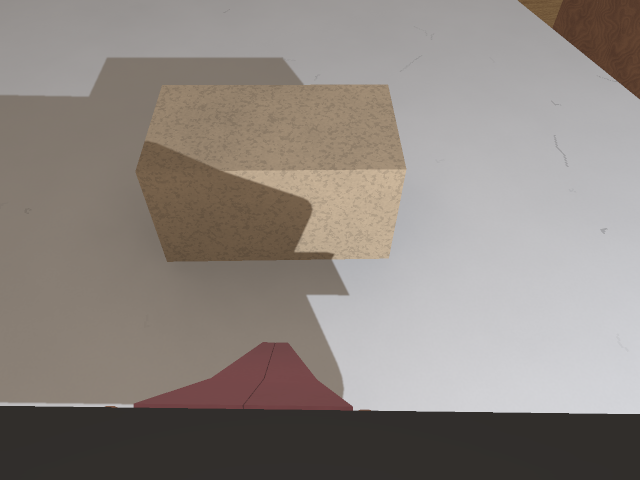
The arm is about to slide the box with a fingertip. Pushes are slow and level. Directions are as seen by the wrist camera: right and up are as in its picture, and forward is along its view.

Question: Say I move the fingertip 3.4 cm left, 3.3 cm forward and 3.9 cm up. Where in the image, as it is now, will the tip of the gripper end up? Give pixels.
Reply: [182, 208]

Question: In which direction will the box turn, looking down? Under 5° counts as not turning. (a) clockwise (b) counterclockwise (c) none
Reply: a
